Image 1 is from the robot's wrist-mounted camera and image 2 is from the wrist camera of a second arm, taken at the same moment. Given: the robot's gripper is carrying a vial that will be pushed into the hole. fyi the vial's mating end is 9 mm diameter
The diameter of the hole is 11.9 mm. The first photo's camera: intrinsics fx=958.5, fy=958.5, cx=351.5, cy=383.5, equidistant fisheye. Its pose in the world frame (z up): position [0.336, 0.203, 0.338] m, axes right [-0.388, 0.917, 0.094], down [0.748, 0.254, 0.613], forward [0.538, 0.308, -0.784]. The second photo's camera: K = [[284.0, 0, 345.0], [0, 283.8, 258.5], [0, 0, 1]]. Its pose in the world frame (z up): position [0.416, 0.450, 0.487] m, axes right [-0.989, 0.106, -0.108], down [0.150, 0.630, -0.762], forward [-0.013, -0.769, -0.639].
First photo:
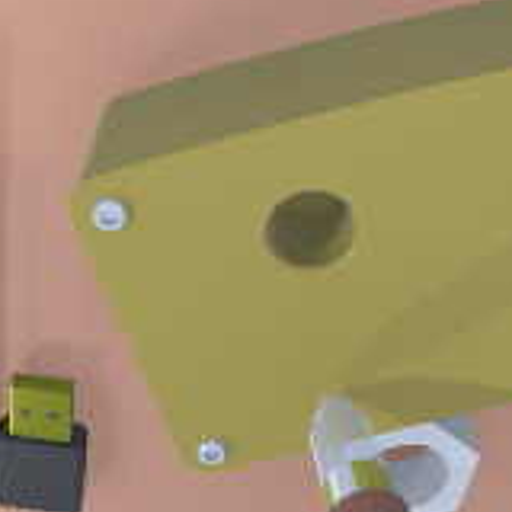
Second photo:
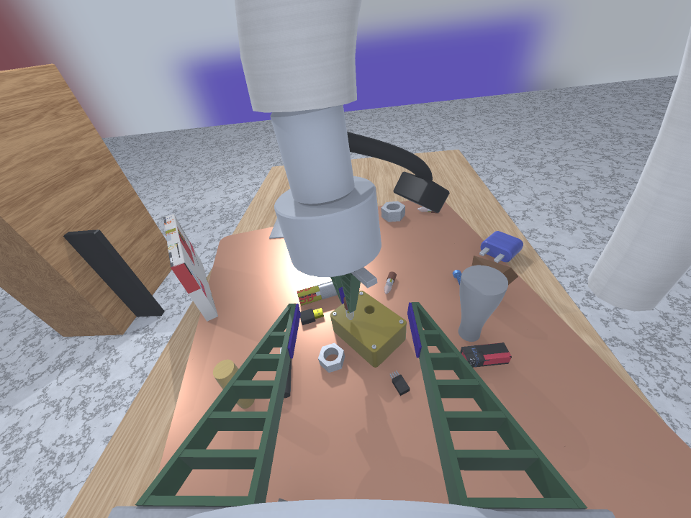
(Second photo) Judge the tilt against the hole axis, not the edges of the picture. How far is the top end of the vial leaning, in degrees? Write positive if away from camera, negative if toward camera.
-6°
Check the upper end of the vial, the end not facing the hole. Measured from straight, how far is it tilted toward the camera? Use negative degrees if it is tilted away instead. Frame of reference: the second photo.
6°
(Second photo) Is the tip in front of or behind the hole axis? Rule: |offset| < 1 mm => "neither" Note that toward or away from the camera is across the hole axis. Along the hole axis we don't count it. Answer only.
In front
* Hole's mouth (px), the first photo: (313, 232)
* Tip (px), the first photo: (329, 397)
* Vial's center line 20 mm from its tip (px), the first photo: (357, 489)
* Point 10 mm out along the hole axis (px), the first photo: (318, 270)
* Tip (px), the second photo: (350, 319)
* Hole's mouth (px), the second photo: (369, 309)
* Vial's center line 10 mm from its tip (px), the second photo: (350, 314)
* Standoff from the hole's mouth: 2 mm
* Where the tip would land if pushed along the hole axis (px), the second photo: (350, 320)
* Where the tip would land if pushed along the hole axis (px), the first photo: (328, 387)
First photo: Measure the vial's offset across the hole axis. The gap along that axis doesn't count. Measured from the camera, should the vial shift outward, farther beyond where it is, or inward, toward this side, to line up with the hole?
Inward
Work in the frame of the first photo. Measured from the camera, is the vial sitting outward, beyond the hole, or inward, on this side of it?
Outward
